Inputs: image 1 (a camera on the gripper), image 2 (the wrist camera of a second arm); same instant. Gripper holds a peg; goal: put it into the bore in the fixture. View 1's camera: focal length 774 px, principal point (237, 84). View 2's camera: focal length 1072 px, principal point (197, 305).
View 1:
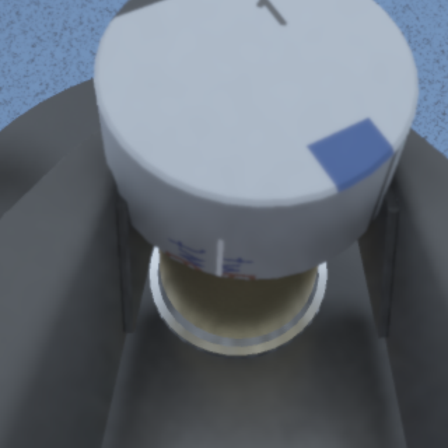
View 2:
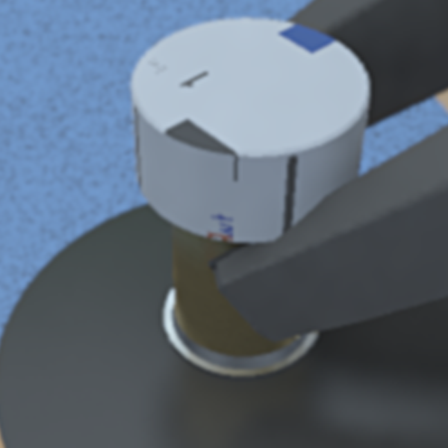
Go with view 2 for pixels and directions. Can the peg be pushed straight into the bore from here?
Not yet. Tilt the peg's top 3° toward the camera, pivoting on its tip. Then push it straight in.
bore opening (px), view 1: (238, 268)
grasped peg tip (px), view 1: (238, 261)
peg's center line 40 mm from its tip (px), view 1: (252, 110)
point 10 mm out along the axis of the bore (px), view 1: (237, 236)
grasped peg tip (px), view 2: (242, 306)
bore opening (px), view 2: (241, 313)
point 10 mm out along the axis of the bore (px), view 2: (242, 277)
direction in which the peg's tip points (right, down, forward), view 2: [0.00, 0.70, 0.72]
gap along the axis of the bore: 2.1 mm
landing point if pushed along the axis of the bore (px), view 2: (241, 313)
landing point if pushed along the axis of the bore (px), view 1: (238, 268)
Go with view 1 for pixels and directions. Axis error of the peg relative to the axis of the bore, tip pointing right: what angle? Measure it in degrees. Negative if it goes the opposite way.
-3
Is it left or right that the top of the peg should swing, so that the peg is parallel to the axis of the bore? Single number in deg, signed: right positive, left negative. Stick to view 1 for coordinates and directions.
-3
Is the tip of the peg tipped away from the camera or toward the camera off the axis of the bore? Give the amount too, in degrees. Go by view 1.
away, 2°
